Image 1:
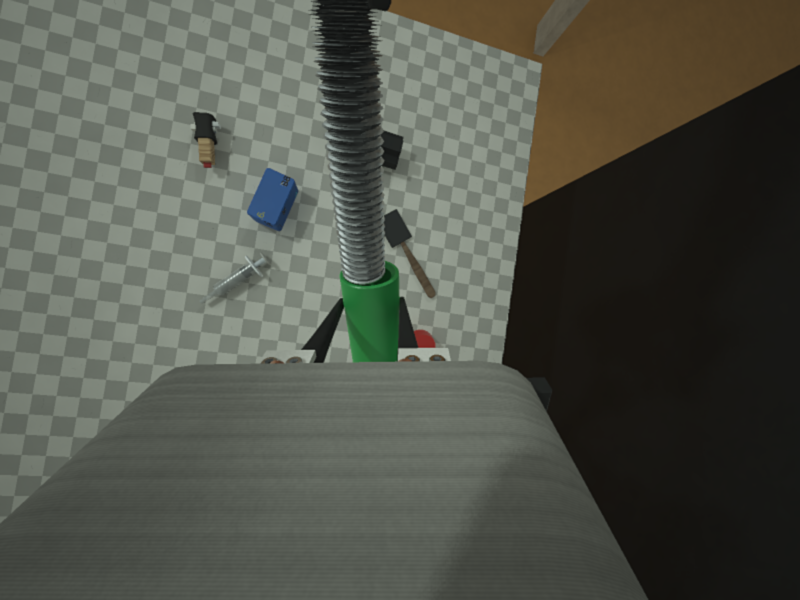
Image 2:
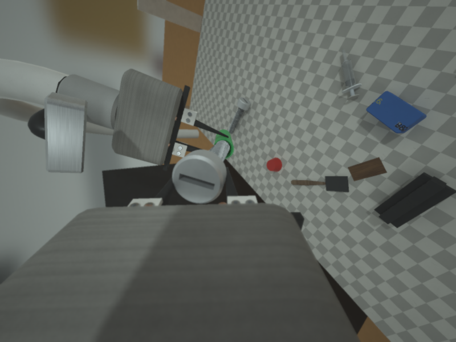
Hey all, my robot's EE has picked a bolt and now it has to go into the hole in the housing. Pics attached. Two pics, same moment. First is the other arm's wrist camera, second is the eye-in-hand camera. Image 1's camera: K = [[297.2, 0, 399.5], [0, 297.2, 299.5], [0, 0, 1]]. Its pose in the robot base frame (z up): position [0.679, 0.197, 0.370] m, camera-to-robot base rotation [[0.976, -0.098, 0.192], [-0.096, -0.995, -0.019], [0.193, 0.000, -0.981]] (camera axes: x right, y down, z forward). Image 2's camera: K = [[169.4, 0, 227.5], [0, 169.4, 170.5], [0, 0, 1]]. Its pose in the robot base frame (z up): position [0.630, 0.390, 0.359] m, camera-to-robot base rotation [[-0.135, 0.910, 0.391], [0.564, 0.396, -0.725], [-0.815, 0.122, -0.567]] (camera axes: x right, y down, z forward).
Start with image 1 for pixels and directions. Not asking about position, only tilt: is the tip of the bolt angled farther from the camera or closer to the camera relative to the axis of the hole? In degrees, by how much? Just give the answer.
Farther, 9°
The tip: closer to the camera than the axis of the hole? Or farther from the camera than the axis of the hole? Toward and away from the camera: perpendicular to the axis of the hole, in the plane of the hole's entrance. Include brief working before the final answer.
Image 1: tip at [363, 271], hole at [369, 272]
Image 2: tip at [222, 147], hole at [223, 149]
Let g be the gap along the axis, d the offset away from image 1's camera, and s the offset to the right in image 1
s ≈ -2.6 mm
In image 1 it looks 0.4 mm out along the axis: 0.88 g + 0.48 d = 0.4
In image 2 it looks -1.5 mm across the axis (right is positive): 0.97 d - 0.23 s = -1.5
Solving: g = 1.6 mm, d = -2.2 mm
Answer: Closer
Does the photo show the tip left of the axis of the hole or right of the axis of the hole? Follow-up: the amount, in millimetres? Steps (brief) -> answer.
Tip at [363, 271], hole at [369, 272]
Gap along the axis ≈ 1.6 mm
Pushed straight in, it lands at [364, 274]
Its miss has a component of 5.5 px left
Scale that way ≈ 2.15 px/mm
Offset = 5.5 / 2.15 = 2.6 mm
Answer: Left, 2.6 mm
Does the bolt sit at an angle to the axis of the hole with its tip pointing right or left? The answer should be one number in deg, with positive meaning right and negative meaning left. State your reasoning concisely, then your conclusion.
Tip at [363, 271]
50 mm back along its center line: [355, 157]
If it were straight, that would be at [351, 151]
The difference has a component of 3.3 px right
At about 2.82 px/mm, that's 3.3 / 2.82 = 1.2 mm
Its back end leans asin(1.2 / 50) = 1° that way, so its tip points left
Answer: -1
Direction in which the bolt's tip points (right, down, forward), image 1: [-0.02, 0.73, 0.68]
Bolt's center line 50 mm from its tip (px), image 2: [215, 157]
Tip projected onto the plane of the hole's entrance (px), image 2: [222, 147]
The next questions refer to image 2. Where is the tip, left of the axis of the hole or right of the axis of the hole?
Left
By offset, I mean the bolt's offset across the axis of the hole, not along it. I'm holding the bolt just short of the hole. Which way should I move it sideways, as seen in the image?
Right.
